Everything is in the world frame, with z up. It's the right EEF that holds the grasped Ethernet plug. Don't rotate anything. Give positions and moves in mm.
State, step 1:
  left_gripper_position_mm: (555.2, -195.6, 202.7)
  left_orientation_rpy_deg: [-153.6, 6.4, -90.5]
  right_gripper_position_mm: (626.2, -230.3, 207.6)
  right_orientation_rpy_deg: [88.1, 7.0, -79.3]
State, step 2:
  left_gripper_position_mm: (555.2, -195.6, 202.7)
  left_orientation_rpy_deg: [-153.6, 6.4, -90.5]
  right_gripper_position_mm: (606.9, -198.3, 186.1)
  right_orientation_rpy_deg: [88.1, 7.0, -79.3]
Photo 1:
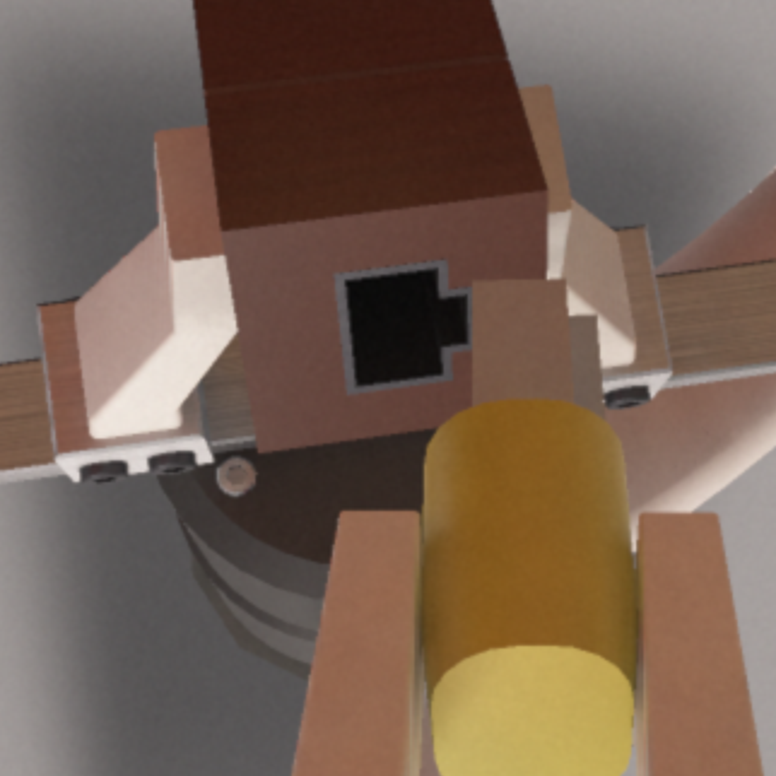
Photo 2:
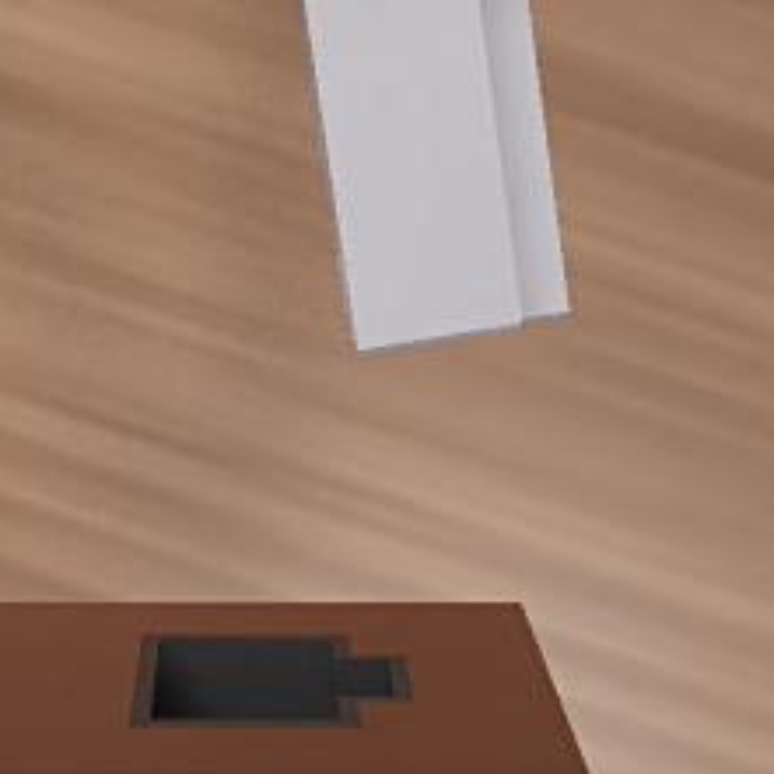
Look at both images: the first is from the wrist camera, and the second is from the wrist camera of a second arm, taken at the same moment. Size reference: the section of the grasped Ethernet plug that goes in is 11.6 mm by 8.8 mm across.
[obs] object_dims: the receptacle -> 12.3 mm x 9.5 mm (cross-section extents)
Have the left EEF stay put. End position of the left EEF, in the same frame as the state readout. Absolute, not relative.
(555.2, -195.6, 202.7)
